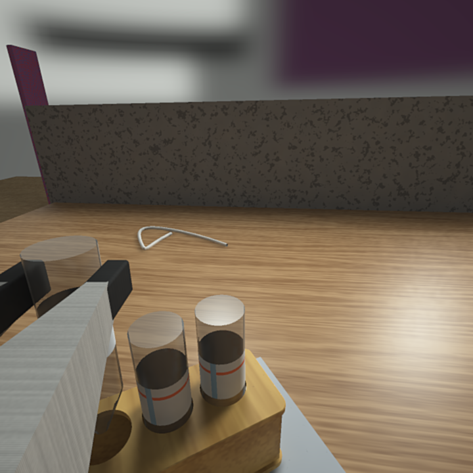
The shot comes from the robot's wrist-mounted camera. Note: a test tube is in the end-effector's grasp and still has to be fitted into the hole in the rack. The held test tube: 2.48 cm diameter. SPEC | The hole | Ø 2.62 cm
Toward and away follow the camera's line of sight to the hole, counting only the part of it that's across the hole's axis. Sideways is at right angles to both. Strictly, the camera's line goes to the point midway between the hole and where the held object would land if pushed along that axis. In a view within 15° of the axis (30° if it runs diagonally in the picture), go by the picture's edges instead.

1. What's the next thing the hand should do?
Move the test tube 2 mm toward the camera. Then push it straight in.

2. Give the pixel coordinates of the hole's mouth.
(103, 435)

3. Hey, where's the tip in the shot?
(102, 428)

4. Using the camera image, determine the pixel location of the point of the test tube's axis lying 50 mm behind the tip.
(82, 344)

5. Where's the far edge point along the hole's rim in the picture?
(97, 414)

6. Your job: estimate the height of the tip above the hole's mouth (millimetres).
2 mm

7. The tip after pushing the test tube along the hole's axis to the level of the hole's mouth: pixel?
(102, 430)

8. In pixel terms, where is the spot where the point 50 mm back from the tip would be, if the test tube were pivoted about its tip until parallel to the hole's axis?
(79, 347)

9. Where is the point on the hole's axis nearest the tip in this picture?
(102, 432)
